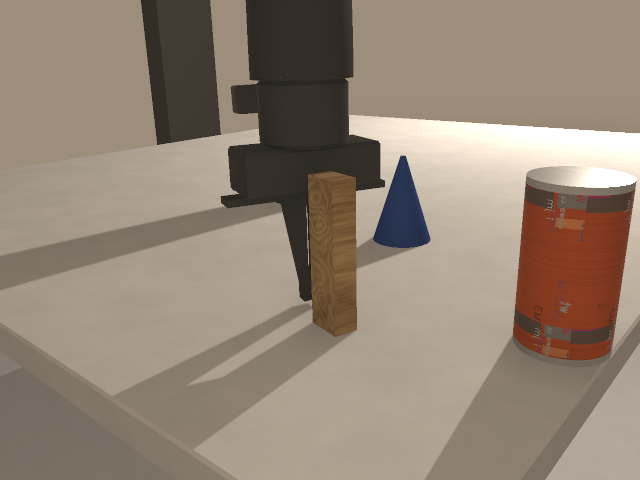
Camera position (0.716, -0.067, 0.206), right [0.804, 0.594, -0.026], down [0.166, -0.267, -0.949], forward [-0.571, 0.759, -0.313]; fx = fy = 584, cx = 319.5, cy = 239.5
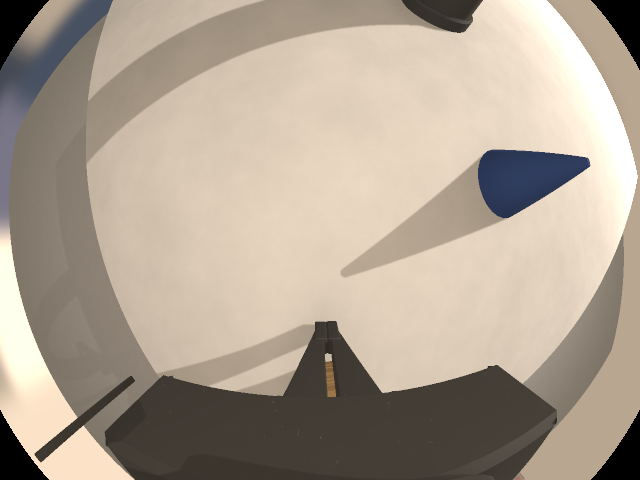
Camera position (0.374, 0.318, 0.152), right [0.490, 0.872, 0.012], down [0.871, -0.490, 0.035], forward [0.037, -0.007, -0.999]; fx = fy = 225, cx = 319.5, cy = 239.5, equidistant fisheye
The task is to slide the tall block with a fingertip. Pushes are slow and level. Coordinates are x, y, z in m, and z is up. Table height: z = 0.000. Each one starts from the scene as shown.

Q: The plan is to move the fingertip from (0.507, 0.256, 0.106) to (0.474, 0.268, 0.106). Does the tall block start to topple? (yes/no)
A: yes

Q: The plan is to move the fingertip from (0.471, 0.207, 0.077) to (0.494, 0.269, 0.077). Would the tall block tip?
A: Yes
